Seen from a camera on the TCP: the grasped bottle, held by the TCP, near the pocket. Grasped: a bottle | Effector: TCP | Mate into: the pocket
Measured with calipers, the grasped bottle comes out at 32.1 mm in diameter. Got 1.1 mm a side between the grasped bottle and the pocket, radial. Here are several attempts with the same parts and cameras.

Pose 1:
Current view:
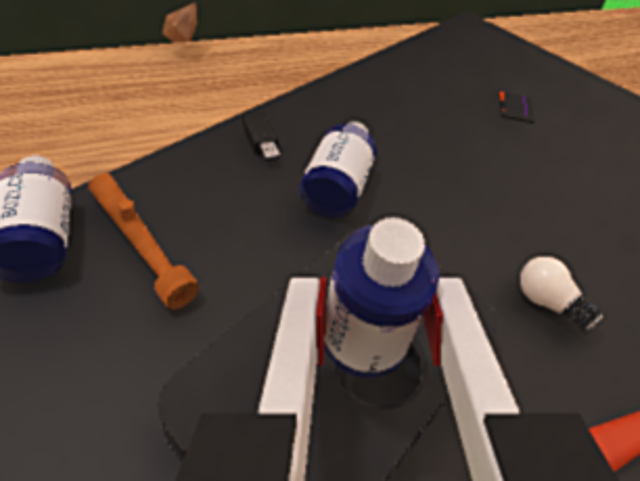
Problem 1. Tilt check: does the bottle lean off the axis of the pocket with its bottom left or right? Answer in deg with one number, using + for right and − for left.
-1
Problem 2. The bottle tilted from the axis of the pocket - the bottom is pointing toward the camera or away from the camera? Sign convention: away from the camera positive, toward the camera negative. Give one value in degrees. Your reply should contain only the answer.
3
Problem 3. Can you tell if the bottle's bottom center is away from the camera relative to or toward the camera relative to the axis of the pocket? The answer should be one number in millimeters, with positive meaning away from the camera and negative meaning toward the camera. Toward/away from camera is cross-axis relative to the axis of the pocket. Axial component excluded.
-5.2

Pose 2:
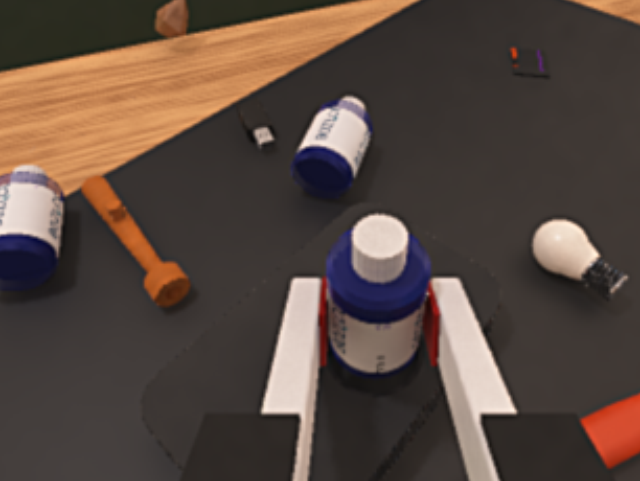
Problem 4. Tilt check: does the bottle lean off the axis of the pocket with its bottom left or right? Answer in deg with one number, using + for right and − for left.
0
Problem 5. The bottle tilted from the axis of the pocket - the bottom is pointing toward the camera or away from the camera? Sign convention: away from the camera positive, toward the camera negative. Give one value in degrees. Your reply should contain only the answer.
0
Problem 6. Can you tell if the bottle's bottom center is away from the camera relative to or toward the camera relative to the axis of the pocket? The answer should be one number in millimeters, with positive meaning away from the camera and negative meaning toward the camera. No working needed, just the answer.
0.0

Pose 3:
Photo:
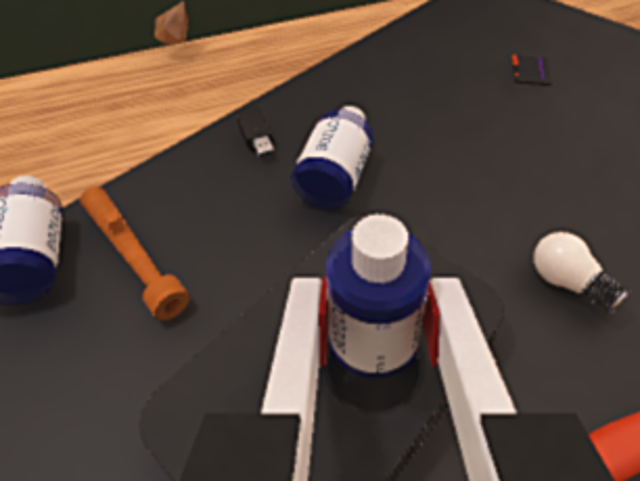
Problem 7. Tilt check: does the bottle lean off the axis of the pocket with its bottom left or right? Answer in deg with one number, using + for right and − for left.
0
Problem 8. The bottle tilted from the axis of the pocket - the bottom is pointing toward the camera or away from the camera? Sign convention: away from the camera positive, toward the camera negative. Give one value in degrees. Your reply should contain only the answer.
0
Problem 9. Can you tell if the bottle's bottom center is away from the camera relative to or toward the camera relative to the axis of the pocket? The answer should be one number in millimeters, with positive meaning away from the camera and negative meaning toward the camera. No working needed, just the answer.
5.0

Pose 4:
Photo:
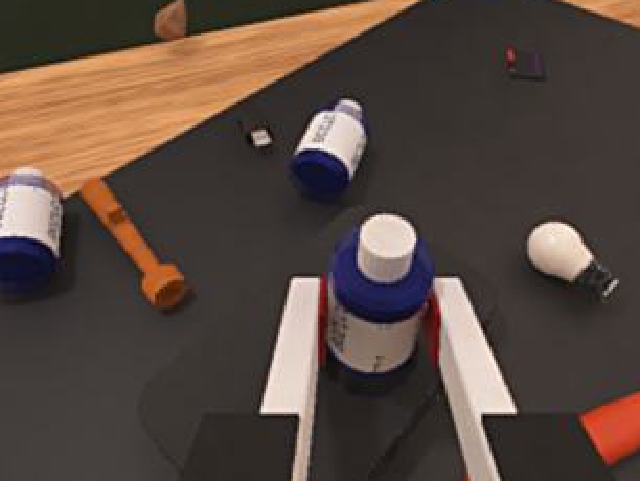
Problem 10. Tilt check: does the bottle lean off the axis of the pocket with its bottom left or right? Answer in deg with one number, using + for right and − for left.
-4
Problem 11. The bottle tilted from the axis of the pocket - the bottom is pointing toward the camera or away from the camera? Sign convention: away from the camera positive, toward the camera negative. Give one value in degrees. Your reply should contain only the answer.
0
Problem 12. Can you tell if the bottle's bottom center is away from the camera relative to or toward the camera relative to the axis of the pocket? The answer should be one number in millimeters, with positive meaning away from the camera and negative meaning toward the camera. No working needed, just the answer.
-0.6

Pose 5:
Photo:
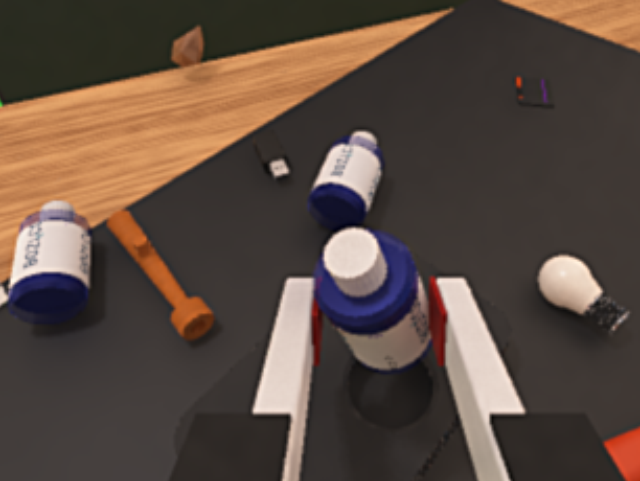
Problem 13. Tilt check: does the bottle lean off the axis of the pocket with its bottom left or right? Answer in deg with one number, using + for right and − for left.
13
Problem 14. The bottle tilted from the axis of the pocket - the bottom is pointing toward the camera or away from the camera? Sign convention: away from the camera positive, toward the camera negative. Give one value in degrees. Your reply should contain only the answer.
9
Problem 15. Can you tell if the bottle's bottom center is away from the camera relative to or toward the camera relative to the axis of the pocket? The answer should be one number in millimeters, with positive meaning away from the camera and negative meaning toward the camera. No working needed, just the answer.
6.4

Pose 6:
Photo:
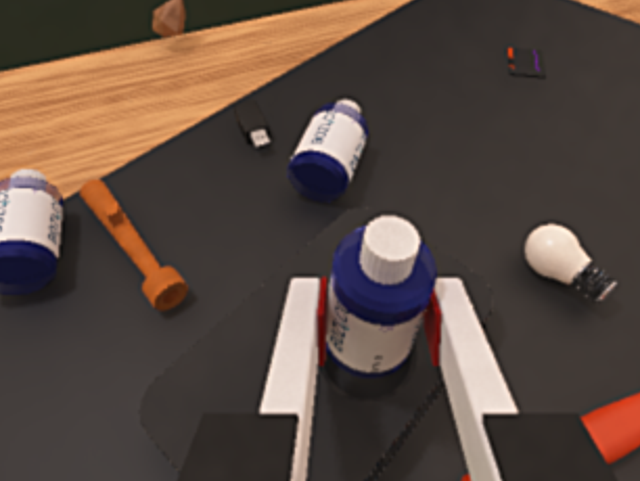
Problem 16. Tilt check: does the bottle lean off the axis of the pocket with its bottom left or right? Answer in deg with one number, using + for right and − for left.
-6
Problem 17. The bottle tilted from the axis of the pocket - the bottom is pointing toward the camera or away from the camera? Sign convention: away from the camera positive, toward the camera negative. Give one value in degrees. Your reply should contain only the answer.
-1
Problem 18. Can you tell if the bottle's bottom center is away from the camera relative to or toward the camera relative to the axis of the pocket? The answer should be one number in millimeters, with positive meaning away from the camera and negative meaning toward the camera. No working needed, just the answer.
-0.1

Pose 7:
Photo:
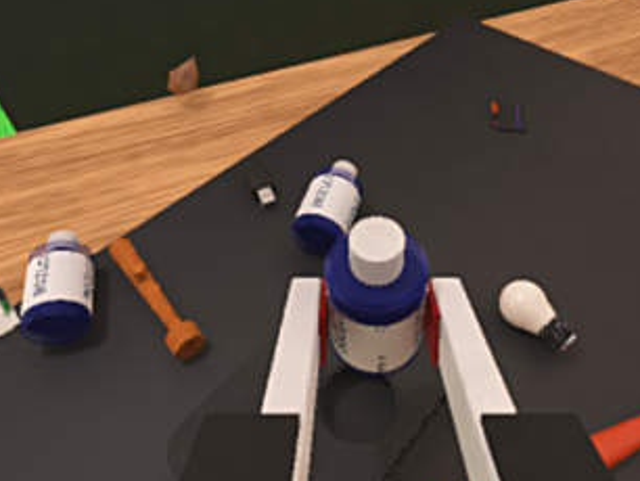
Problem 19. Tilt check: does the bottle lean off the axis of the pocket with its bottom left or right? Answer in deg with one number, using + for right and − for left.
1
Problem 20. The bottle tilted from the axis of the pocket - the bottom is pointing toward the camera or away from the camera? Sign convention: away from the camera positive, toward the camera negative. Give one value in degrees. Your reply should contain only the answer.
1
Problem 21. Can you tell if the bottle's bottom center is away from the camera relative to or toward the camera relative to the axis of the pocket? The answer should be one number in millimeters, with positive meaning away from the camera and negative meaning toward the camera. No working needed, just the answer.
-0.7
